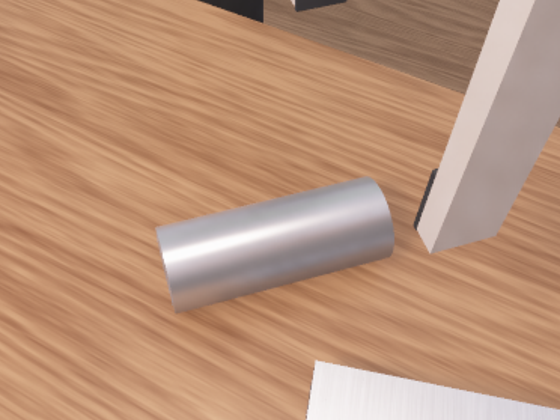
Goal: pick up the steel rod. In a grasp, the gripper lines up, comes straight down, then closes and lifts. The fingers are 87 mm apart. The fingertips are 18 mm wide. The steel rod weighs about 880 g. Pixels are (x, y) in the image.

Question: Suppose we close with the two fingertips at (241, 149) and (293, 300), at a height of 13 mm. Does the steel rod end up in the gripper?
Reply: Yes
